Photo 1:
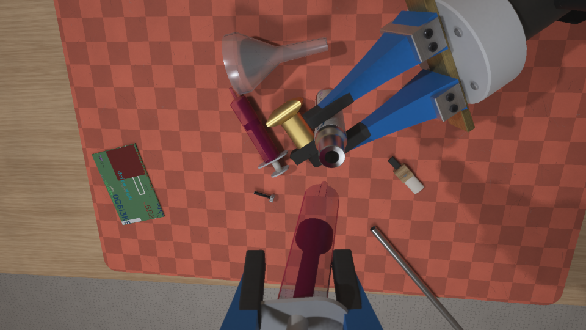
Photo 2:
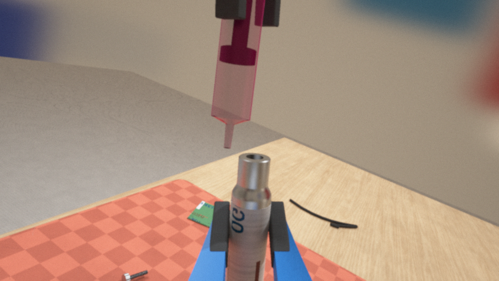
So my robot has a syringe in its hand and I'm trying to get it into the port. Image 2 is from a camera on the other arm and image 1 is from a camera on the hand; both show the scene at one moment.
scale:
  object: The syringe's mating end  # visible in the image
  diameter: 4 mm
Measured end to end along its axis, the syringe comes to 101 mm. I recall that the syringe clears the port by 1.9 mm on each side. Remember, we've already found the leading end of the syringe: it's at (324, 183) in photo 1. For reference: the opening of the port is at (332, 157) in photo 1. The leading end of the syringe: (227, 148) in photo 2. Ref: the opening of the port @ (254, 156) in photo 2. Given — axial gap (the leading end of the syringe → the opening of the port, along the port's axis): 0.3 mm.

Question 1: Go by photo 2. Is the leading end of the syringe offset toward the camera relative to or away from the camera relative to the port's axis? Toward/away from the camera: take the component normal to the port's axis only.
Away
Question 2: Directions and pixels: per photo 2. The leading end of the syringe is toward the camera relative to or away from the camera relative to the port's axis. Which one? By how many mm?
Away, 11 mm
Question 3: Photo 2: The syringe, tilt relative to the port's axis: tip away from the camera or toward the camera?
Toward
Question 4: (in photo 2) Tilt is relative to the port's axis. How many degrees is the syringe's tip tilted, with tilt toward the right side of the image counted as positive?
-3°
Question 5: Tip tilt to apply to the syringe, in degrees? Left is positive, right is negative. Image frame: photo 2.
-3°
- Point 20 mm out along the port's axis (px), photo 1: (333, 178)
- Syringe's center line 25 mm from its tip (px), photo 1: (319, 211)
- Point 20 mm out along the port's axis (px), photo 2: (258, 111)
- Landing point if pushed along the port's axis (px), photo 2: (227, 148)
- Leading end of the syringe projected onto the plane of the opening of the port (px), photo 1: (324, 182)
